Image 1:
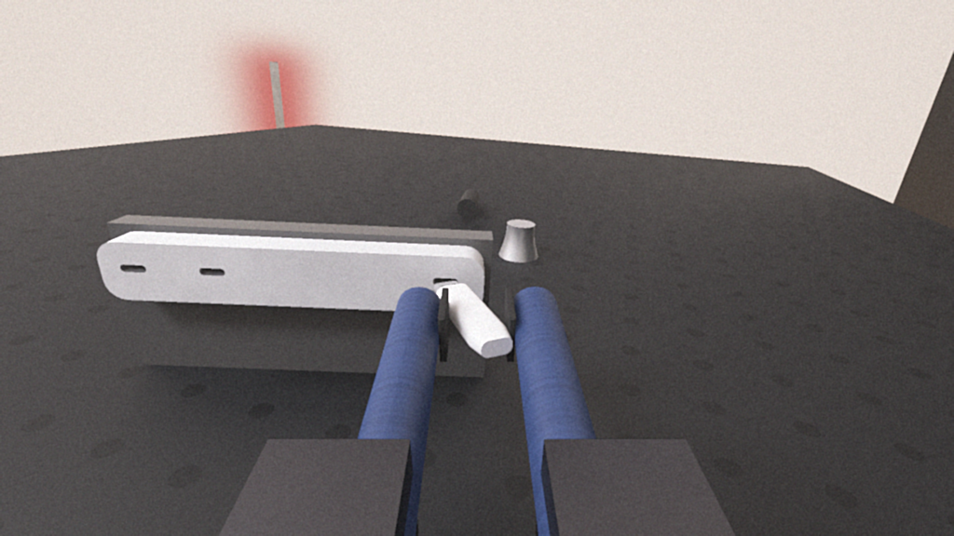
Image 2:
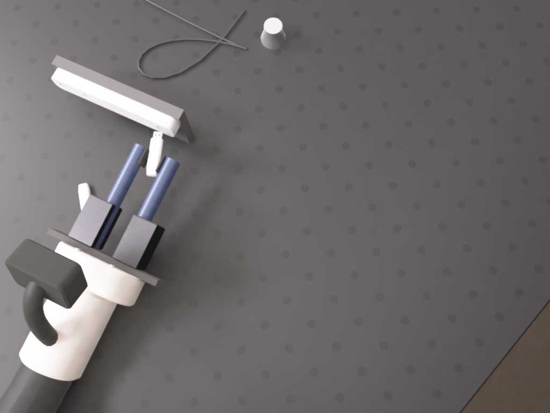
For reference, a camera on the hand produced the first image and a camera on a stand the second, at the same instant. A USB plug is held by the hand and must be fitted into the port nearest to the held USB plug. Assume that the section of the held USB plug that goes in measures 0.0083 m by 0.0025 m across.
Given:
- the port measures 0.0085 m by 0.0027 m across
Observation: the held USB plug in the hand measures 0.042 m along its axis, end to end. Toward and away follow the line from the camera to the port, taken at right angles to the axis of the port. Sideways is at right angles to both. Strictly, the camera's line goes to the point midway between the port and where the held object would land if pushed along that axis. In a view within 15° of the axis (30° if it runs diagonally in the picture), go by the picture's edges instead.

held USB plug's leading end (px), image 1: [445, 285]
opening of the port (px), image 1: [445, 281]
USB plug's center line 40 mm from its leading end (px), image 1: [493, 343]
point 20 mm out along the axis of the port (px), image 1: [441, 309]
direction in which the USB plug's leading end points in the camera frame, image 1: [-0.36, -0.33, 0.87]
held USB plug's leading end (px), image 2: [158, 132]
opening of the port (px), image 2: [160, 128]
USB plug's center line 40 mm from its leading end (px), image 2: [152, 173]
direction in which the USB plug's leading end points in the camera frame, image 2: [0.07, -0.95, 0.30]
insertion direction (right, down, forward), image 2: [0.42, -0.88, 0.23]
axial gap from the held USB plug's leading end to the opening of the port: 4.5 mm
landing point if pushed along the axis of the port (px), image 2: [160, 127]
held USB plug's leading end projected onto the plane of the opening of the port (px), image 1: [446, 279]

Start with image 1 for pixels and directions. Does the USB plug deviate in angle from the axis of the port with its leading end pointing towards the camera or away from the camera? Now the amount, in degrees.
away, 5 deg

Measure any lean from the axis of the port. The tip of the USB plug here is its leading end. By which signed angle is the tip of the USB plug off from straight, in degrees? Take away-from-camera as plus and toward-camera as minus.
+5°

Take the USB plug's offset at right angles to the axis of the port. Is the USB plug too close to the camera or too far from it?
Too close

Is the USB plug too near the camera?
Yes

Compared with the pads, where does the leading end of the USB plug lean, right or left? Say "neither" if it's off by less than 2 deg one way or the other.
left

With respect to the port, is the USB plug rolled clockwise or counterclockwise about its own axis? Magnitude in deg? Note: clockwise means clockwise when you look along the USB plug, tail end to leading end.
counterclockwise, 3 deg

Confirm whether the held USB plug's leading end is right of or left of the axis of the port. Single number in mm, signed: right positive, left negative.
0.3

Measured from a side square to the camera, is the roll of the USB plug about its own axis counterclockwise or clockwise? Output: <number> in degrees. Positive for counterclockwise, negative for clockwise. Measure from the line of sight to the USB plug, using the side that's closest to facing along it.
-34

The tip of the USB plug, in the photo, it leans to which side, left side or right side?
left

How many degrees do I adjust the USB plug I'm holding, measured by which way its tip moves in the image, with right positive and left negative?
20°

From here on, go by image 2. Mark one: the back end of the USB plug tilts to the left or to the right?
right

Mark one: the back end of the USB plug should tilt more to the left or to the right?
left
